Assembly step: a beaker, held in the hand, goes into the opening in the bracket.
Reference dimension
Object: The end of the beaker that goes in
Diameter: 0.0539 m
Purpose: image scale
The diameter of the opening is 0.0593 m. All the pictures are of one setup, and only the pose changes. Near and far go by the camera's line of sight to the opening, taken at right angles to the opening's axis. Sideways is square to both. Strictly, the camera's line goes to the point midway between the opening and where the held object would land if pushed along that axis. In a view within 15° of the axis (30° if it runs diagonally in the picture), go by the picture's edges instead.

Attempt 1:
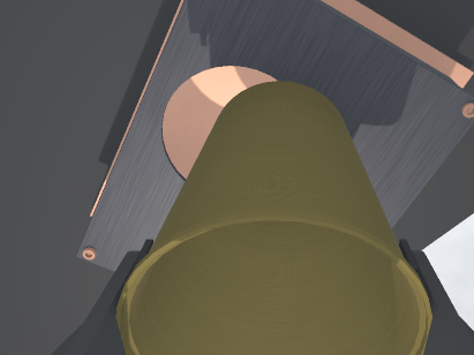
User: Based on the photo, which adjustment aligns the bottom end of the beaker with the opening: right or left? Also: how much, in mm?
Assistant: left, 18.2 mm
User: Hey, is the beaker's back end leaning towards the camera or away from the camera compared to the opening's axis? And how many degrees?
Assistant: away, 5.2 degrees
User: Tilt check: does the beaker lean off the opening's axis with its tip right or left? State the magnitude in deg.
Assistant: left, 0.6 degrees
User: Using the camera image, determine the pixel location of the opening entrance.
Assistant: x=235, y=138

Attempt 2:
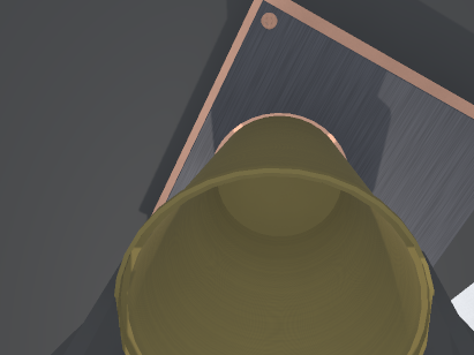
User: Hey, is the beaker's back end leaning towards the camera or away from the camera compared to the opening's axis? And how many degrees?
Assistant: 0.0 degrees
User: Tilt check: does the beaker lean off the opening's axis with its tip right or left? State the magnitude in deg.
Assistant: 0.0 degrees
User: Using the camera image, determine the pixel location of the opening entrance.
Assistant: x=279, y=182

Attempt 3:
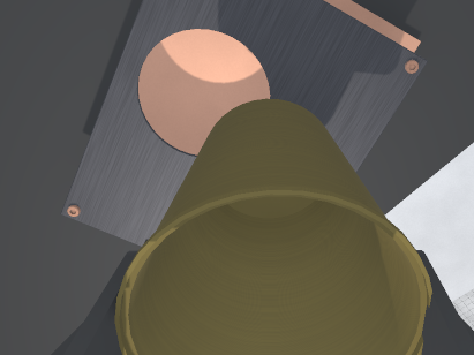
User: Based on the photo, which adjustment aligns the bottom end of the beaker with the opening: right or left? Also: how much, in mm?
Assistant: left, 33.2 mm
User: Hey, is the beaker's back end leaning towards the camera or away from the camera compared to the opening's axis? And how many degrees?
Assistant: away, 0.4 degrees
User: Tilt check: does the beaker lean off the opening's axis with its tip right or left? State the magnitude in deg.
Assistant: left, 2.0 degrees
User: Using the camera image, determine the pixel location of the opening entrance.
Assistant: x=204, y=97

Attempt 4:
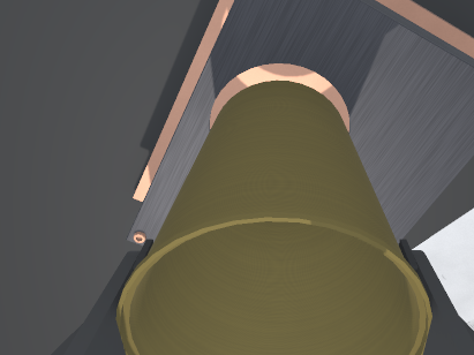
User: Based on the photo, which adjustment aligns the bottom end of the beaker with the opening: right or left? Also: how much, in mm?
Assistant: 0.0 mm
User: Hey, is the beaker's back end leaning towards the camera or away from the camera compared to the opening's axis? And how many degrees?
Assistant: 0.0 degrees
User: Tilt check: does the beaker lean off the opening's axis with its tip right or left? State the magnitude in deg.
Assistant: 0.0 degrees
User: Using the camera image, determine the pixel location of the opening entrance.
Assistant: x=279, y=131

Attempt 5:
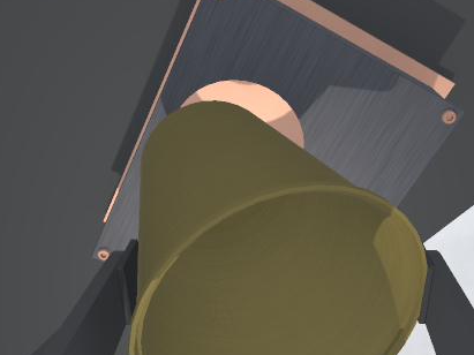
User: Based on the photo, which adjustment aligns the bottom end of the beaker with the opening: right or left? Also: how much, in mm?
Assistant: right, 8.5 mm
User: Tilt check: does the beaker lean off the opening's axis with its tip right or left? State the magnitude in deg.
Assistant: left, 18.7 degrees
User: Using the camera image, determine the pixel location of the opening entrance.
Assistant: x=237, y=145

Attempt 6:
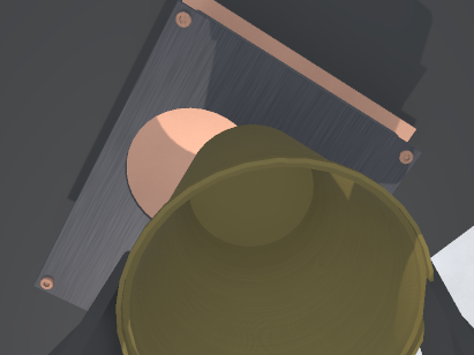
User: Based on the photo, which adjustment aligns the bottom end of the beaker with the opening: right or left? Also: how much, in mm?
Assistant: left, 25.3 mm
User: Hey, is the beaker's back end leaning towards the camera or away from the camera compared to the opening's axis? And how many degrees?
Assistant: towards, 4.7 degrees
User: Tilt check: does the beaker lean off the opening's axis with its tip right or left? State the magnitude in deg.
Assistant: left, 6.4 degrees
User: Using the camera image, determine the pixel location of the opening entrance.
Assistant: x=193, y=175

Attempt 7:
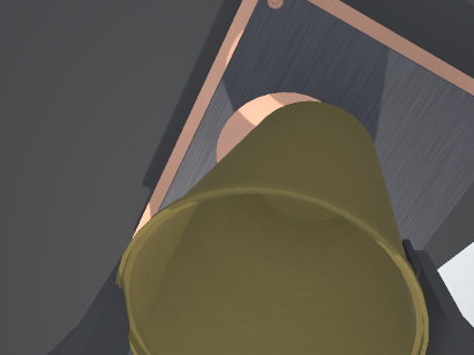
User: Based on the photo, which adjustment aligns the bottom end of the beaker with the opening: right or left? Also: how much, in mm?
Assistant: left, 10.5 mm
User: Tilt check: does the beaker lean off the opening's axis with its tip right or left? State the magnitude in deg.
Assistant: right, 10.9 degrees
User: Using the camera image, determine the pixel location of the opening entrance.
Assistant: x=285, y=159

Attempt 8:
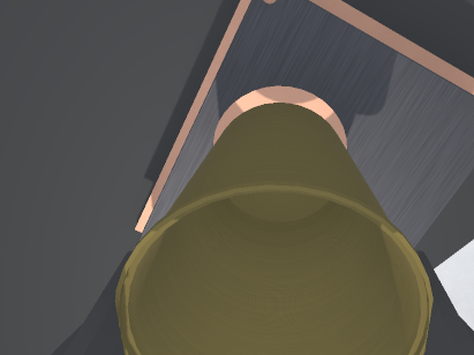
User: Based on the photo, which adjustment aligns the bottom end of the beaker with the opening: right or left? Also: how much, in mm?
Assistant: 0.0 mm
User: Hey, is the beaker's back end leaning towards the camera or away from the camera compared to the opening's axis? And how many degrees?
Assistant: 0.0 degrees
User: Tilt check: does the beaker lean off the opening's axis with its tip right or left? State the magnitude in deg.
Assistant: 0.0 degrees
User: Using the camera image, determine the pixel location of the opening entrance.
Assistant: x=280, y=152
